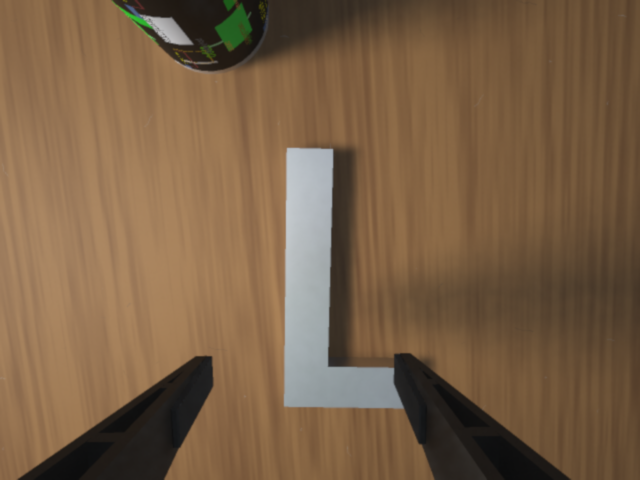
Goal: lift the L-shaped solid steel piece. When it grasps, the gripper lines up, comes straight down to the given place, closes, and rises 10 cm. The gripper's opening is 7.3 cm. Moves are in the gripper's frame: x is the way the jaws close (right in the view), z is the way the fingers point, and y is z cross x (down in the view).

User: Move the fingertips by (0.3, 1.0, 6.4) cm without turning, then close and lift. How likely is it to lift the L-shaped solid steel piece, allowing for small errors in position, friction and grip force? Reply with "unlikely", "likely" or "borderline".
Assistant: borderline
